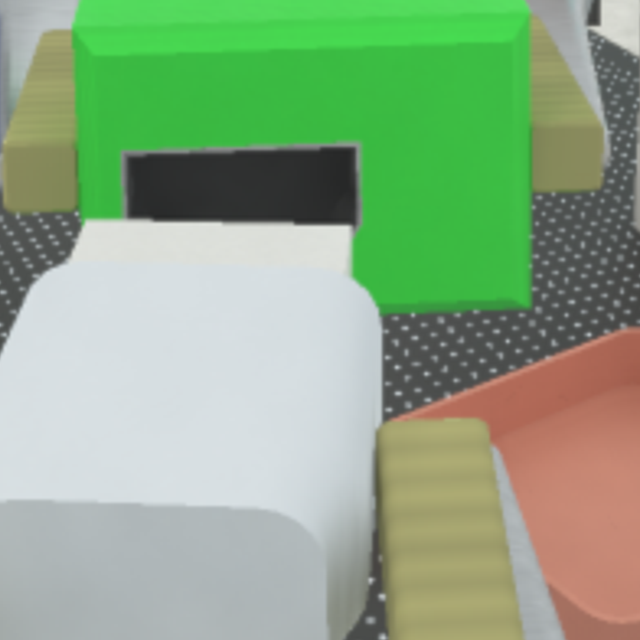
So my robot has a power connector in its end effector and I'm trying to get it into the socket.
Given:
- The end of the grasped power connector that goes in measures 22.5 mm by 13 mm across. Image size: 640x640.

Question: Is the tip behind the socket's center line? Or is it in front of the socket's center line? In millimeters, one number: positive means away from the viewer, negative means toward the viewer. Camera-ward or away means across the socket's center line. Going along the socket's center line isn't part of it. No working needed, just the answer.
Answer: -4.9
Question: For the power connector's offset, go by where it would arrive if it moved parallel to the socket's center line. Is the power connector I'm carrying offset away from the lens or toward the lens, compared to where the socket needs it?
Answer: It's offset toward the lens.
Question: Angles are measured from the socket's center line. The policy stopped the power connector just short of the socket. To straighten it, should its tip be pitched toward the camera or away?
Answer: Its tip should be pitched away from the camera.
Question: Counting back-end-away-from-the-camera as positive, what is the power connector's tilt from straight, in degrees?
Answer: 5 degrees
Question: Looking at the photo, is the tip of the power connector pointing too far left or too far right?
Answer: It's pointing too far right.
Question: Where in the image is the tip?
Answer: [220, 289]
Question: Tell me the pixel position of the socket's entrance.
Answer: [242, 214]
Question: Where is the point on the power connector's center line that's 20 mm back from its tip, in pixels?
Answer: [184, 434]
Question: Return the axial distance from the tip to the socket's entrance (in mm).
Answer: 26.2 mm
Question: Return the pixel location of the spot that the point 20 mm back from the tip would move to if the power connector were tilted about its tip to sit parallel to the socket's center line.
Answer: [219, 413]
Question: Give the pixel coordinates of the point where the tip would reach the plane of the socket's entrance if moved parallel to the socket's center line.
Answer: [222, 169]
